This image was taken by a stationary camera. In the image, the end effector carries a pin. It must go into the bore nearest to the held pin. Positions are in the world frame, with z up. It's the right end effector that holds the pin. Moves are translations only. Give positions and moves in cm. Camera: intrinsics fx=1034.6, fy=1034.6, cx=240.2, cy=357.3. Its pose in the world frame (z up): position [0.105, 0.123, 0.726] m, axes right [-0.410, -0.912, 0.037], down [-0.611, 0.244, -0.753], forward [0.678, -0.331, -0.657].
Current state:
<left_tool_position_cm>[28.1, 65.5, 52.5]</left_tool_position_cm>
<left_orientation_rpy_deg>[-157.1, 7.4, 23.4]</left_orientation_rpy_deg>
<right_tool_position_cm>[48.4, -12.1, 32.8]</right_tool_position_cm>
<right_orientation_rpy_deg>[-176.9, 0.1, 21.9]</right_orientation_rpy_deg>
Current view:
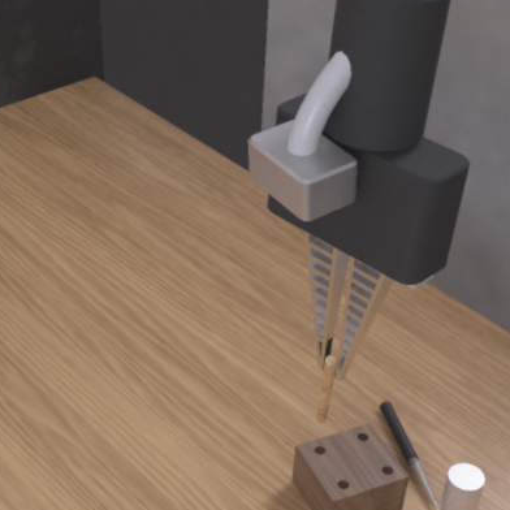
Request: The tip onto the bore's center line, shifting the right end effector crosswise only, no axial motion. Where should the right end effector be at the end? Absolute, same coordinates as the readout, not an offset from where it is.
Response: [48.6, -12.5, 32.8]
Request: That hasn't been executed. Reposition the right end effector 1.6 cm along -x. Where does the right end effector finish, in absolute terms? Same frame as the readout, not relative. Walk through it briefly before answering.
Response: Now at [48.4, -12.1, 32.8]
Move by [-1.6, 0.0, 0.0]
x: 48.4 - 1.6 = 46.8
y: -12.1 + 0.0 = -12.1
z: 32.8 + 0.0 = 32.8
So: [46.8, -12.1, 32.8]
